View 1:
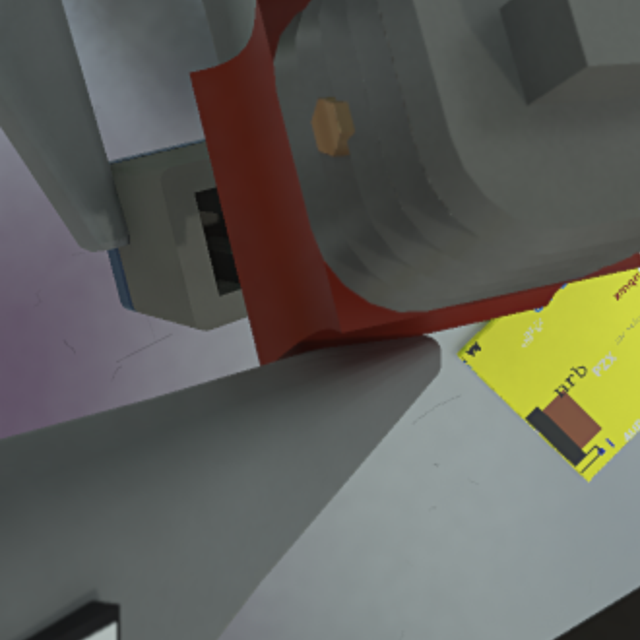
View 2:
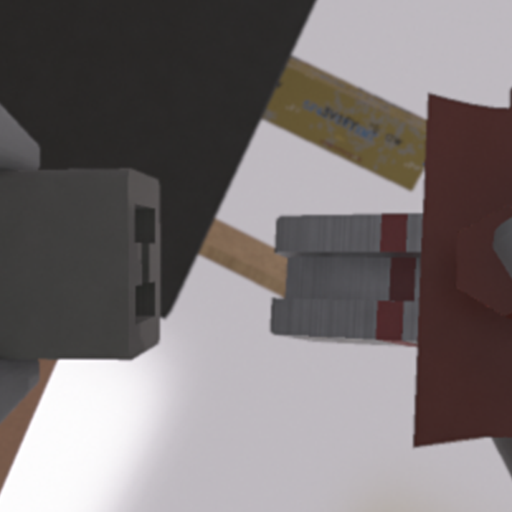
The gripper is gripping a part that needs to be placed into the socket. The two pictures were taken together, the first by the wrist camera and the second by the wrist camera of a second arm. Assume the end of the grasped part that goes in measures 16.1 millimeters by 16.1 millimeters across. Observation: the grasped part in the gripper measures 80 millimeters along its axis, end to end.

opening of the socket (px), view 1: (256,230)
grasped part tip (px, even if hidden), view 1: (310,244)
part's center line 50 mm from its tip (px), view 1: (492,124)
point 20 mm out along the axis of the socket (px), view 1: (321,238)
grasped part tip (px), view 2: (293,281)
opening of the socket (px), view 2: (145,263)
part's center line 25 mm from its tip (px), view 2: (474,284)
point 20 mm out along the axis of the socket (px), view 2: (284,263)
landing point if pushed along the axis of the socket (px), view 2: (145,281)
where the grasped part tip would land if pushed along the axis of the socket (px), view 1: (240,235)
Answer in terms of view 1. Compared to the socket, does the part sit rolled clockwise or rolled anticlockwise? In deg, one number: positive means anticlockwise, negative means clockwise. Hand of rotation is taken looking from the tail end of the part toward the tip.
-8
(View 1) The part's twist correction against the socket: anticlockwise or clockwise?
The twist correction is anticlockwise.
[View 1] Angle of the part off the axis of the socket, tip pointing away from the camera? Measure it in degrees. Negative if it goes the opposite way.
9
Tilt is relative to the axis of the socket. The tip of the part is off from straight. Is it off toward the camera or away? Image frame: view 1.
away
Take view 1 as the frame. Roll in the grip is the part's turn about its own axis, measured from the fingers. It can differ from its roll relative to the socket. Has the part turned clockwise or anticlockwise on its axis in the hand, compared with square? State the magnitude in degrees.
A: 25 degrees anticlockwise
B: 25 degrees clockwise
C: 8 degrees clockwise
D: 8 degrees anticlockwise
D
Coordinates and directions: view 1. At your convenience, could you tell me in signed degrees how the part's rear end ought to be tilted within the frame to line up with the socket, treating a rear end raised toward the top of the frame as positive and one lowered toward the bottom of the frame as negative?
-18°
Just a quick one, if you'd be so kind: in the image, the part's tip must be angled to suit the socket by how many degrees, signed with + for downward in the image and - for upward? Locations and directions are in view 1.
-18°
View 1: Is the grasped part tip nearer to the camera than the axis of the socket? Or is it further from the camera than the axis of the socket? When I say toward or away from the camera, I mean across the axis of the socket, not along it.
nearer
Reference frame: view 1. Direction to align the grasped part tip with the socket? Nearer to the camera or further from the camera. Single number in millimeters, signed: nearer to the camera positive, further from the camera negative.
-2.4
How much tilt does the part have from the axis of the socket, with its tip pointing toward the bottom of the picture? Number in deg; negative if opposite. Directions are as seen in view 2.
-1
